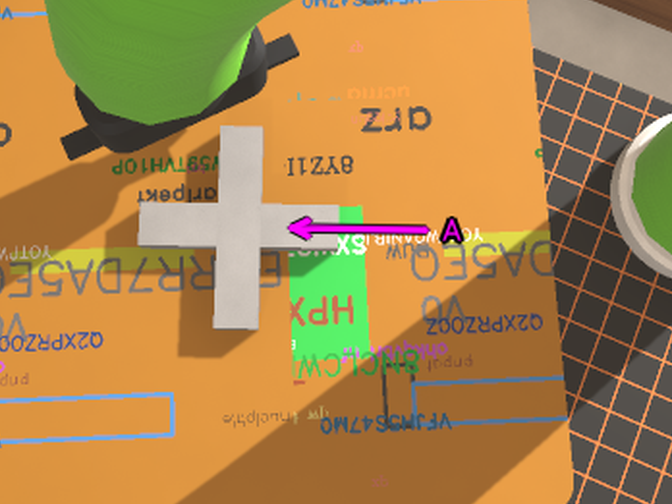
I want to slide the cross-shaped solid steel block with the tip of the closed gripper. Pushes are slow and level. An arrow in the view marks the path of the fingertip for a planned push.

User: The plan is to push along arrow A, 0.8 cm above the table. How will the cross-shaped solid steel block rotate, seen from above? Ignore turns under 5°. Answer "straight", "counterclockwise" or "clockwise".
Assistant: straight
